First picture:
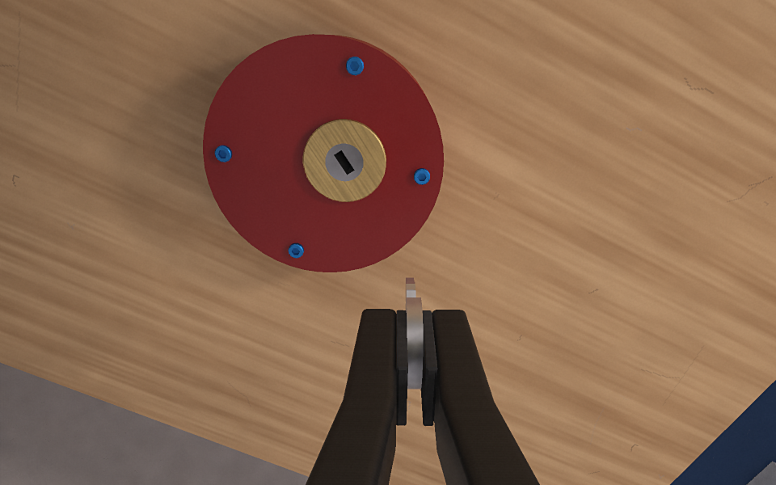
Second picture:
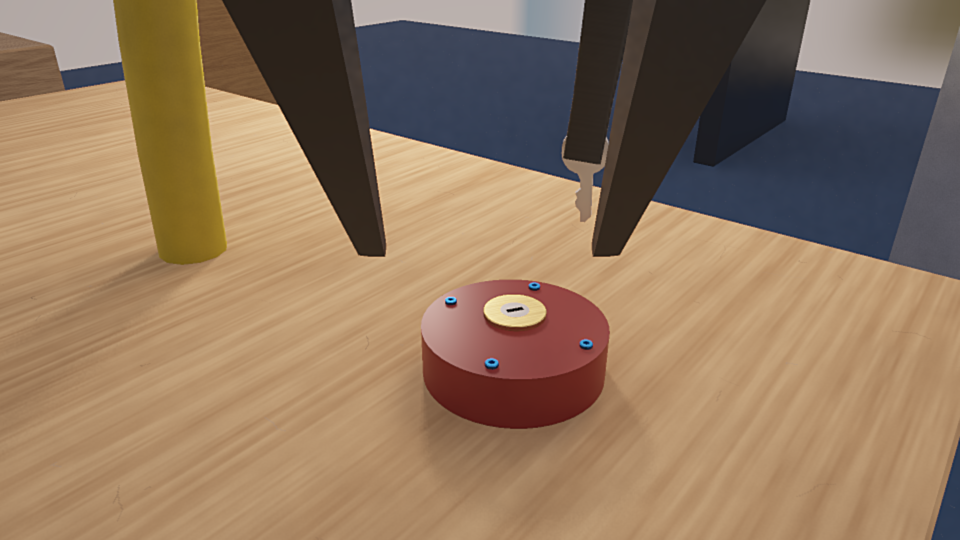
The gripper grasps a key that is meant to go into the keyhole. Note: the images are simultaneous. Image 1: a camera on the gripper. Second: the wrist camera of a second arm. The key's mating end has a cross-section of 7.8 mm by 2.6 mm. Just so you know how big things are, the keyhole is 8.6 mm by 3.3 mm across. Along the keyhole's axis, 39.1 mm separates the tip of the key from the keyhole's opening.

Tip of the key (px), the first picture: (409, 281)
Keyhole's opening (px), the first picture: (344, 162)
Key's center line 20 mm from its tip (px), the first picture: (411, 312)
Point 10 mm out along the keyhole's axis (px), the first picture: (341, 169)
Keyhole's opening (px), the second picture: (514, 309)
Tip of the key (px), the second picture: (582, 221)
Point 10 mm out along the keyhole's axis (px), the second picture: (515, 291)
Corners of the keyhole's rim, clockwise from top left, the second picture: (505, 309), (521, 306), (524, 309), (507, 312)
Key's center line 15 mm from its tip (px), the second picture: (583, 191)
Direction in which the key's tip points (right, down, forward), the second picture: [0.03, 0.89, 0.45]
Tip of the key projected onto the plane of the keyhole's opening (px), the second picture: (576, 293)
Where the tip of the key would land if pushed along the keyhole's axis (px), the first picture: (406, 233)
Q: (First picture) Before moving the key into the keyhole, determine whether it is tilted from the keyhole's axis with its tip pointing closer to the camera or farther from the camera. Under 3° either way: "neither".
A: neither
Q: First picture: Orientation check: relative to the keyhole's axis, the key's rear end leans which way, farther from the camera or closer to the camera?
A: Closer
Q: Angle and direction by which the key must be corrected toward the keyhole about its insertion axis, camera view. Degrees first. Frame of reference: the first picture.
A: 32° counterclockwise
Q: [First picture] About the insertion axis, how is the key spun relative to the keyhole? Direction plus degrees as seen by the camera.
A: CW 32°
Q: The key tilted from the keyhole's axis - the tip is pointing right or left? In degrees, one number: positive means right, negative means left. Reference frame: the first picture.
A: 0
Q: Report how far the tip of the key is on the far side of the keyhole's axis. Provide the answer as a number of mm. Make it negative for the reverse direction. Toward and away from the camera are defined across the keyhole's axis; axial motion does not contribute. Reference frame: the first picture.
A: 24.7
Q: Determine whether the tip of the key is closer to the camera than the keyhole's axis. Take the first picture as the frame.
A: No
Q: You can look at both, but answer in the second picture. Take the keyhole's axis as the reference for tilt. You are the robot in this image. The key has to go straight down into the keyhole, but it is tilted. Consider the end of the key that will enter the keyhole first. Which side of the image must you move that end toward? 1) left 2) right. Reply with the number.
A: 1
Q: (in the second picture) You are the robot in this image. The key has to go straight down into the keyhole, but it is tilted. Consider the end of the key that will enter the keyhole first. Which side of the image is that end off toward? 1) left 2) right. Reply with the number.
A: 2
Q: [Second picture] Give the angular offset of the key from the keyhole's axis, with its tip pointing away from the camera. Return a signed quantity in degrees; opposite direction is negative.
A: 0
